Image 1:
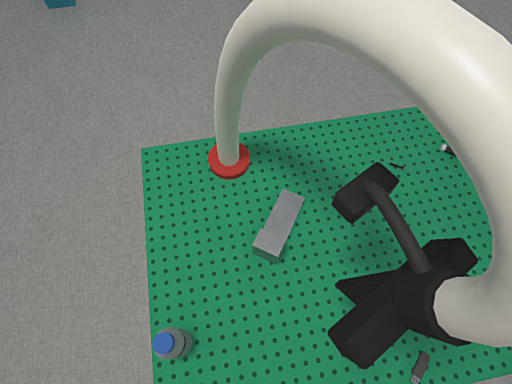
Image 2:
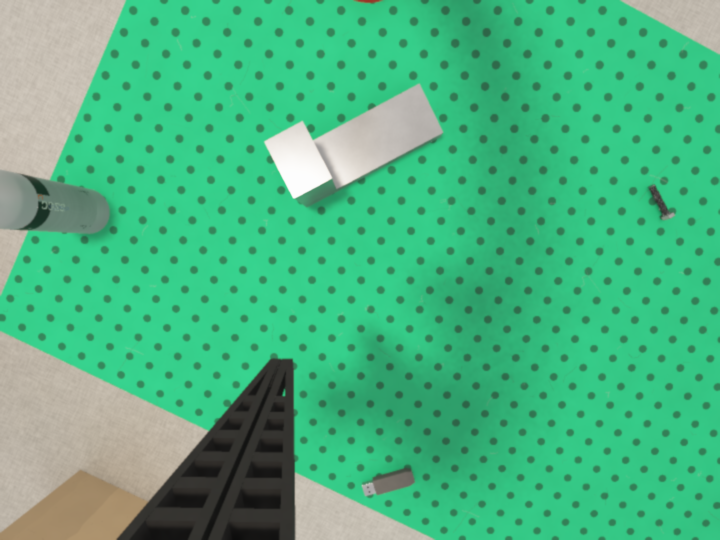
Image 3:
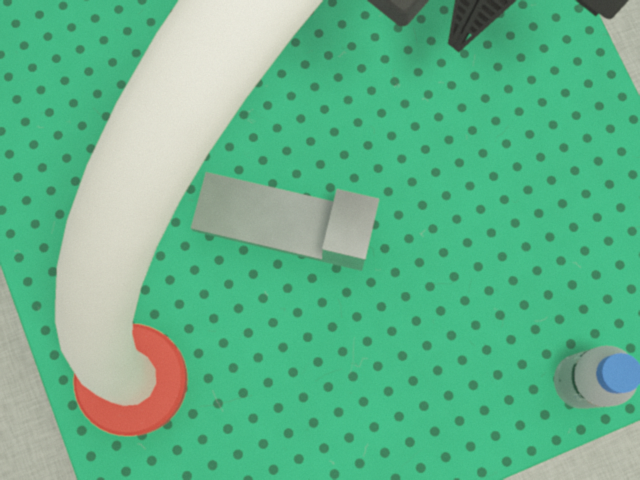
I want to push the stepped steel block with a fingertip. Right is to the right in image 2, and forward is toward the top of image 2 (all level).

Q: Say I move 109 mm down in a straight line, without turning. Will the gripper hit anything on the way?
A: No.
